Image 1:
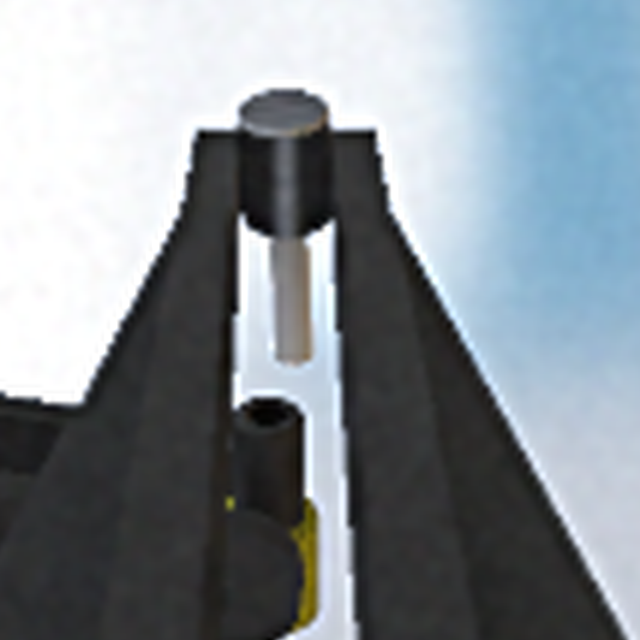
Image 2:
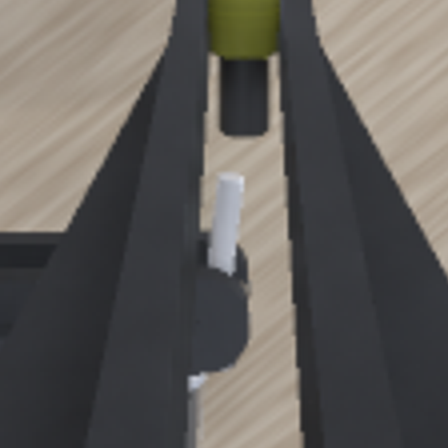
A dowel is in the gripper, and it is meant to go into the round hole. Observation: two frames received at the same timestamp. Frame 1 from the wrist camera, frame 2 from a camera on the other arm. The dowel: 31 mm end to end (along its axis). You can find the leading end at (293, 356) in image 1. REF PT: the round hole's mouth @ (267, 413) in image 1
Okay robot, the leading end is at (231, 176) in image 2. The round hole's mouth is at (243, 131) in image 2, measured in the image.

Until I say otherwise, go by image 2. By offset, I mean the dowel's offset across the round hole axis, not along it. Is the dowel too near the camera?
No
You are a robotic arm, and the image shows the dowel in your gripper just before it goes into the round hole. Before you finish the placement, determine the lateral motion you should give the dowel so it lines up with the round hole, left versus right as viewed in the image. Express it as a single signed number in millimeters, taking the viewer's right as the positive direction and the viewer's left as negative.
+2.0 mm
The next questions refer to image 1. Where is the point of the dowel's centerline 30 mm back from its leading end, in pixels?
(283, 115)
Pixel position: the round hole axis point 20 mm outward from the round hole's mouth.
(263, 250)
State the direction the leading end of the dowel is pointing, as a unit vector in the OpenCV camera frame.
[0.05, 0.92, 0.40]
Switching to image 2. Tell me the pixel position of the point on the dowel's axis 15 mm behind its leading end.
(220, 265)
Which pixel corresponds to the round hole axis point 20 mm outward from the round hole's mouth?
(243, 253)
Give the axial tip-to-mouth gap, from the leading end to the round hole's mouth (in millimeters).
8.3 mm
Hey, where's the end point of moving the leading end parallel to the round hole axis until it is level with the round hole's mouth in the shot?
(231, 125)
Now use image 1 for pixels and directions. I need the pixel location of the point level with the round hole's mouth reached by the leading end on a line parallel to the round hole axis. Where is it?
(295, 423)
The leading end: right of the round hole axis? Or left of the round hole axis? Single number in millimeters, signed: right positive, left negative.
3.0
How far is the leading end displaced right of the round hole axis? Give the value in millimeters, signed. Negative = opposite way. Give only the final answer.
3.0
